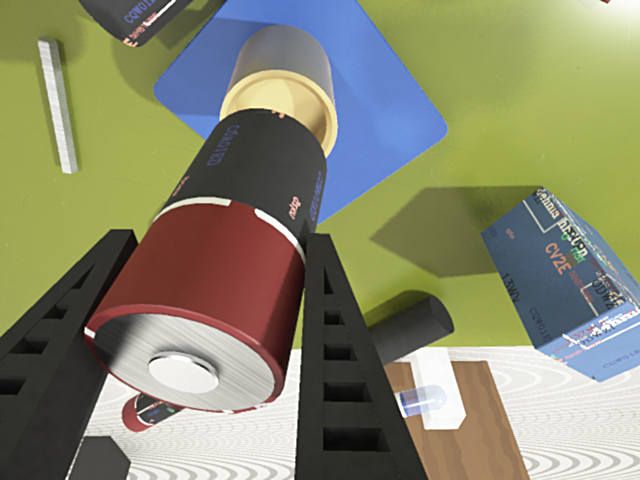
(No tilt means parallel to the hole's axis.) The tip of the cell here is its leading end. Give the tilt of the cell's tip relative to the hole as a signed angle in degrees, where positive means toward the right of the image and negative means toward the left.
+9°
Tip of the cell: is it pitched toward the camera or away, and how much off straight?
Toward, 2°
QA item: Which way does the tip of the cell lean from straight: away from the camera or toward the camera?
The tip leans 2° toward the camera.
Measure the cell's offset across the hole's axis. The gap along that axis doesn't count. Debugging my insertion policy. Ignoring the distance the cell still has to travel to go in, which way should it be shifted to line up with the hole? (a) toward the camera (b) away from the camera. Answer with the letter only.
b
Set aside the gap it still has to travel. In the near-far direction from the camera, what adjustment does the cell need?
Move it farther from the camera.
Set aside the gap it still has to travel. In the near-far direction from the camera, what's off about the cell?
It's too near the camera.
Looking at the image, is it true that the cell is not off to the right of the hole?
Yes
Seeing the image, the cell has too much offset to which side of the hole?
The left
